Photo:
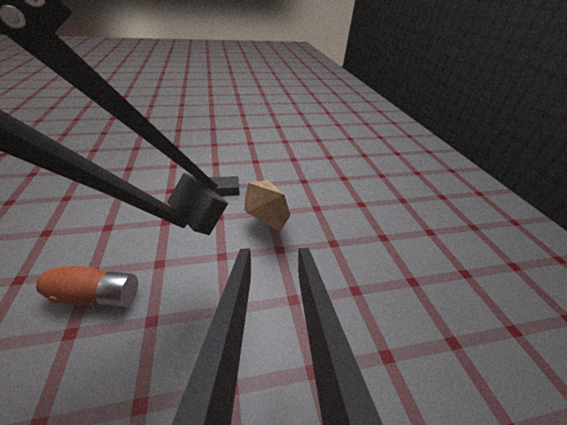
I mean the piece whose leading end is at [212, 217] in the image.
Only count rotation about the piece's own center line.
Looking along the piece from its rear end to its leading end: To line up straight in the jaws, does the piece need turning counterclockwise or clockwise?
counterclockwise
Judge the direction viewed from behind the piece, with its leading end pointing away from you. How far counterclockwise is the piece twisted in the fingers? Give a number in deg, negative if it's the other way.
-10.6
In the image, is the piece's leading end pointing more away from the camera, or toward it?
toward
